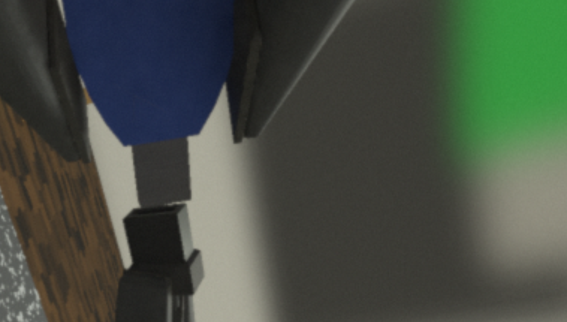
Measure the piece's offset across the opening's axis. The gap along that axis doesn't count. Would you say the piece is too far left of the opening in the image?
No
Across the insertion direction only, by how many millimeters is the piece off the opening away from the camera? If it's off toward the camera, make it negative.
-28.3 mm
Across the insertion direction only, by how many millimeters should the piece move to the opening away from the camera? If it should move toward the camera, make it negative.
+28.3 mm
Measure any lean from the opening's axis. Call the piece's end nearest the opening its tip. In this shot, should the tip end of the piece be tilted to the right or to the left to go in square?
It should be tilted to the right.
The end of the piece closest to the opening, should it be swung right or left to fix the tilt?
It should be swung right.
